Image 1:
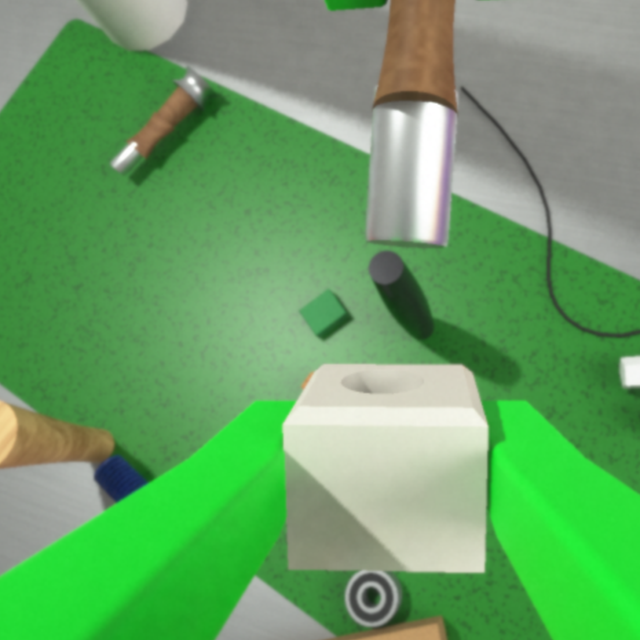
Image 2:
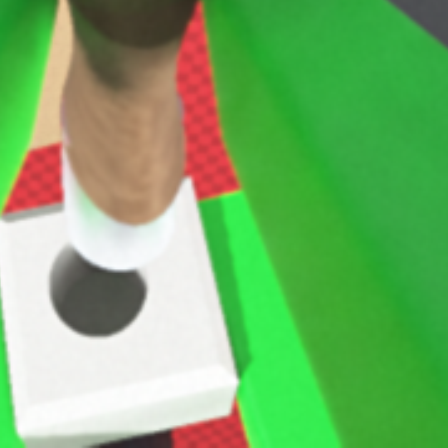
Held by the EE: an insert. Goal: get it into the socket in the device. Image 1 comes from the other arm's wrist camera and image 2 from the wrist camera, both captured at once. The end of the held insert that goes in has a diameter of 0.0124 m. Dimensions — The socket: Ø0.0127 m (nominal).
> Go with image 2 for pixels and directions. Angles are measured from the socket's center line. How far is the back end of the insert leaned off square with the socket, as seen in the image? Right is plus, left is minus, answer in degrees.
2°

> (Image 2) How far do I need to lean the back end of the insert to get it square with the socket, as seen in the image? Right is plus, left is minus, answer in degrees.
-2°

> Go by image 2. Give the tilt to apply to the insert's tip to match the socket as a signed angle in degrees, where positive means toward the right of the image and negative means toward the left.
+2°

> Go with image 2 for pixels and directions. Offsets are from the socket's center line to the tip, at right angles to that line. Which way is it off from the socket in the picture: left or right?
Right

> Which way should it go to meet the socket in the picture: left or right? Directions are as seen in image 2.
Left

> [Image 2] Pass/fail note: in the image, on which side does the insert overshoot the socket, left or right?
Right

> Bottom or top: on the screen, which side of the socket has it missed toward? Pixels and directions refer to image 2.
top

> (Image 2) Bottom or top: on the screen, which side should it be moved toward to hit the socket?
bottom

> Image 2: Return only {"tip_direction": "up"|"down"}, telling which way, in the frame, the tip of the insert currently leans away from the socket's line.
{"tip_direction": "down"}
